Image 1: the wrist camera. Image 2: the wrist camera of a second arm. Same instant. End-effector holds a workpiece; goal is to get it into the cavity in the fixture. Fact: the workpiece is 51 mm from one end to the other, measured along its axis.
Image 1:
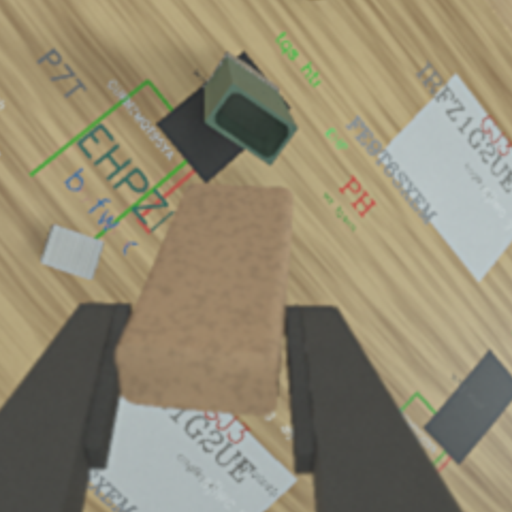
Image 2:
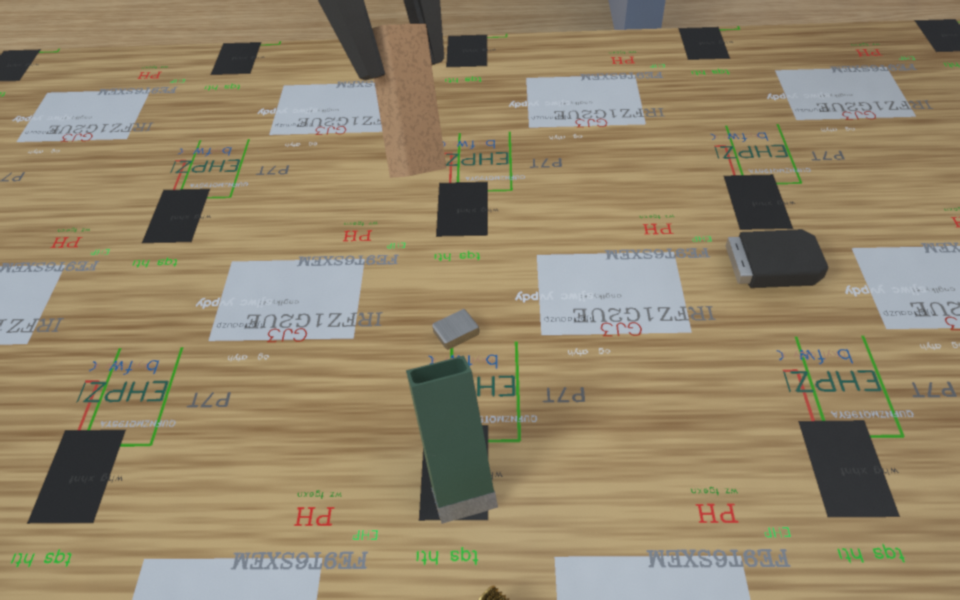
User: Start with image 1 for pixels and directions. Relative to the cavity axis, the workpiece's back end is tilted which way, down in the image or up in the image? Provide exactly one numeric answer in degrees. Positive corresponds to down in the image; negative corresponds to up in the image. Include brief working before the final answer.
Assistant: Tip at x=238, y=210
50 mm back along its center line: x=197, y=377
If it were straight, that would be at x=257, y=345
The difference has a component of 34.5 px down in the image
At about 6.35 px/mm, that's 34.5 / 6.35 = 5.4 mm
Its back end leans asin(5.4 / 50) = 6° that way, so its tip points up in the image
=> 6

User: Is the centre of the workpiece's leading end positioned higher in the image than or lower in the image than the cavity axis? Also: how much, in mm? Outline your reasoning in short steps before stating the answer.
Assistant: Tip at x=238, y=210, cavity at x=252, y=125
Gap along the axis ≈ 80.3 mm
Pushed straight in, it lands at x=226, y=118
Its miss has a component of 7.3 px up in the image
Scale that way ≈ 3.2 px/mm
Offset = 7.3 / 3.2 = 2.3 mm
=> higher, 2.3 mm

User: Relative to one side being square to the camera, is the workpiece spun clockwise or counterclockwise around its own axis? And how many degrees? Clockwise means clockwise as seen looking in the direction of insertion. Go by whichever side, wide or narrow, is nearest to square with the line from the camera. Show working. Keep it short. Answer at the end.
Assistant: Across its tip, its midline runs from x=184, y=207 to x=292, y=212
Square to the camera, that would run from x=185, y=197 to x=291, y=222
So it's rolled about 12° counterclockwise
=> counterclockwise, 12 degrees

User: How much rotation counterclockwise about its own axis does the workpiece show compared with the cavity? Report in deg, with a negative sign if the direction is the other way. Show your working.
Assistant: Across its tip, its midline runs from x=184, y=207 to x=292, y=212
Matched to the cavity, that would run from x=193, y=180 to x=282, y=240
So it's rolled about 35° counterclockwise
=> 35

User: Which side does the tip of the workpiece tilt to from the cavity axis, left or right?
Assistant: right

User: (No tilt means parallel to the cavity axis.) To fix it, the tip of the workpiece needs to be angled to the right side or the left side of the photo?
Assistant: It needs to be angled to the left side.
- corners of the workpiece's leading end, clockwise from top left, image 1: x=184, y=182, x=293, y=187, x=292, y=237, x=185, y=232
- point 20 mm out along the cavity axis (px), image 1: x=256, y=142
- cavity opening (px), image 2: x=438, y=370
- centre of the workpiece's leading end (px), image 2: x=418, y=172
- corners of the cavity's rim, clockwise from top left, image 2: x=409, y=370, x=461, y=357, x=468, y=370, x=413, y=384
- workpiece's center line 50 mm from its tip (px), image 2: x=396, y=29
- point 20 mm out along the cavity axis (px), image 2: x=429, y=327
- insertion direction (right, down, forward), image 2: [0.16, 0.90, 0.41]
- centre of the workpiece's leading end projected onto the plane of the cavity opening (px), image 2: x=455, y=363
